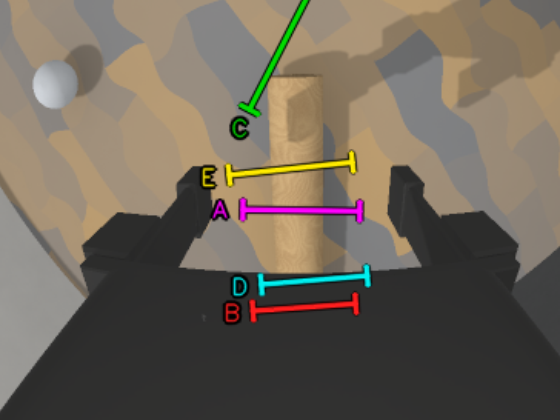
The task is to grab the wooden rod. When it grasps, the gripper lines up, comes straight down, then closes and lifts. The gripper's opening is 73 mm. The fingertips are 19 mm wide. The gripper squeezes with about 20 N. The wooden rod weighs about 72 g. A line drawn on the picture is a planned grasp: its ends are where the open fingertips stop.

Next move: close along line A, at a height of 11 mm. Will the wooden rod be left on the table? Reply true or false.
false
